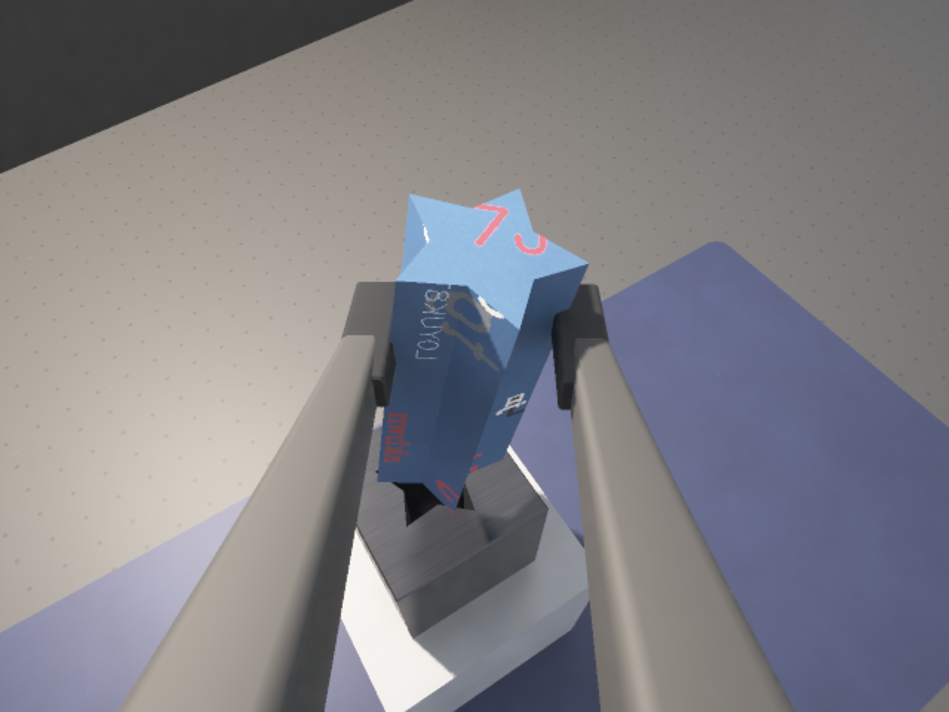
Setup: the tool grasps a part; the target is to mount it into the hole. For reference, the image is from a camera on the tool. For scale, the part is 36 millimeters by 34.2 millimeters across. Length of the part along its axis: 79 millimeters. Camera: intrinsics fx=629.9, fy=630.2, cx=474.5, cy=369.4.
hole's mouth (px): [431, 475]
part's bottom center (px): [436, 451]
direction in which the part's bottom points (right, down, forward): [-0.16, 0.57, 0.81]
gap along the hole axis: 34 mm
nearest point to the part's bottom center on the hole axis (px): [424, 427]
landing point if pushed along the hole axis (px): [442, 497]

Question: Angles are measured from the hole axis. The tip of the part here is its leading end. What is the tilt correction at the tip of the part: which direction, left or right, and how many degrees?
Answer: Right, 9.7°

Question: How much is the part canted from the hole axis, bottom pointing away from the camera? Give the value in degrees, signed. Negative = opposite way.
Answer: -0.3

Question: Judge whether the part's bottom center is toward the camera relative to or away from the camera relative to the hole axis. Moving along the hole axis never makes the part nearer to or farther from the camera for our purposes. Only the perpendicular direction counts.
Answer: toward

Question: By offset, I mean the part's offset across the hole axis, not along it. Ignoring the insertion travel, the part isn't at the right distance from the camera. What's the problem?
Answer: It's too close to the camera.
